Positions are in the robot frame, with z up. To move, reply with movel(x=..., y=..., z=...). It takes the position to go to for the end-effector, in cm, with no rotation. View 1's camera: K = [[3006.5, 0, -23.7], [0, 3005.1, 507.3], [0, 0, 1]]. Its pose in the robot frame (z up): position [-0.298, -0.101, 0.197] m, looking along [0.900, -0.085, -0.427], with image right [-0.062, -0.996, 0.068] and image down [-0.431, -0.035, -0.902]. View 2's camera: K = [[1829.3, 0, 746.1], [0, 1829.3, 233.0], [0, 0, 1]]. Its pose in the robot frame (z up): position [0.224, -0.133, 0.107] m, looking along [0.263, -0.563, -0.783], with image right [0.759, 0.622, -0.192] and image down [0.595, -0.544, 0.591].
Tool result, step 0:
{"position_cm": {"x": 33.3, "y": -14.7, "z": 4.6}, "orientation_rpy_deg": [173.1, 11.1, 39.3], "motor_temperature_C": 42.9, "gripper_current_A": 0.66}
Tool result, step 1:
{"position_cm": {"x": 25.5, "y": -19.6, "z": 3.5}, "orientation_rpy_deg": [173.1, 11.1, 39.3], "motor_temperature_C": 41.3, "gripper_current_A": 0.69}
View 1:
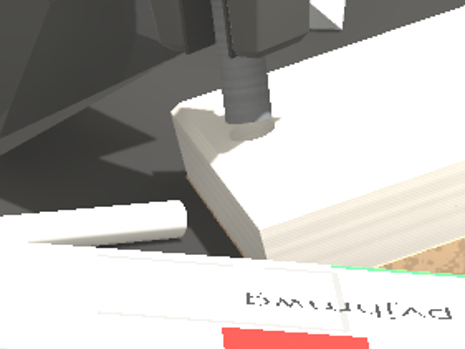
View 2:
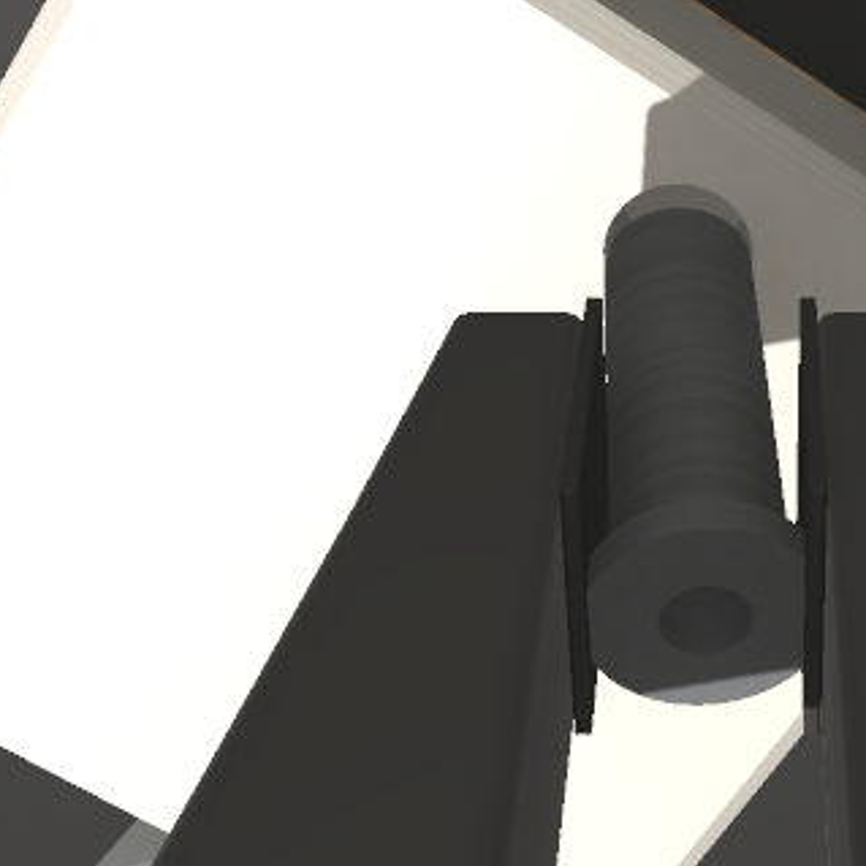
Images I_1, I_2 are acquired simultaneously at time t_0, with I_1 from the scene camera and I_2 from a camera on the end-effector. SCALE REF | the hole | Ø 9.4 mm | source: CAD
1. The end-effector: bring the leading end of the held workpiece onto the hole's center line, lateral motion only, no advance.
movel(x=25.5, y=-19.6, z=3.5)
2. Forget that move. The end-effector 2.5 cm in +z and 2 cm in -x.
movel(x=23.5, y=-19.6, z=6.0)
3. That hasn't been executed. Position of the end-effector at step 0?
{"x": 33.3, "y": -14.7, "z": 4.6}
